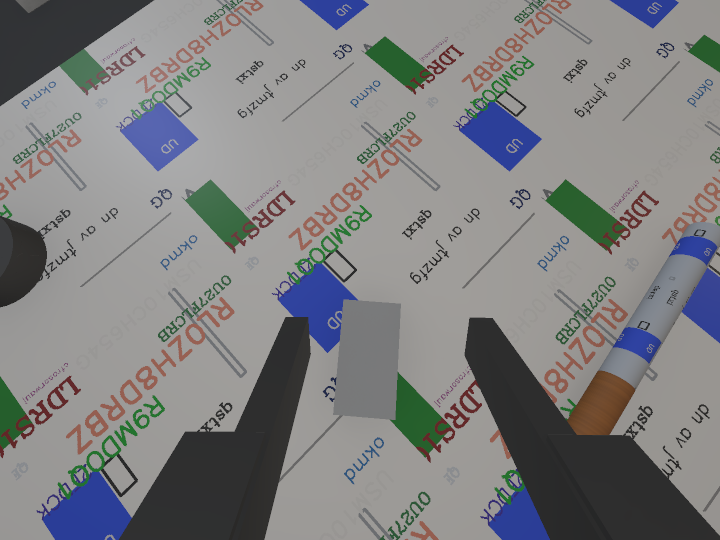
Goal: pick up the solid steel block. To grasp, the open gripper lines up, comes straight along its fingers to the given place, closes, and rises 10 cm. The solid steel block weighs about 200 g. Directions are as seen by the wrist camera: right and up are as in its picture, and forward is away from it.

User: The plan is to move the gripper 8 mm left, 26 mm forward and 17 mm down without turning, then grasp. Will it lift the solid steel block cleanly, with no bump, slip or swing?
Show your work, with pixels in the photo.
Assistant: Open fingertips: (302, 358) and (433, 359)
Their height above the table: 11 mm
Way in: clear.
The fingers overlap it by 14 mm from their tips.
Width at the pads: 29 mm
Once gripped, the pads press on it head-on.
Weight: about 200 g
Center of mass: (368, 356)
The pads can hold that.
Answer: Yes.

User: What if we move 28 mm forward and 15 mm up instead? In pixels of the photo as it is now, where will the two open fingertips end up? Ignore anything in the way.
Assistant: (318, 293) and (447, 293)
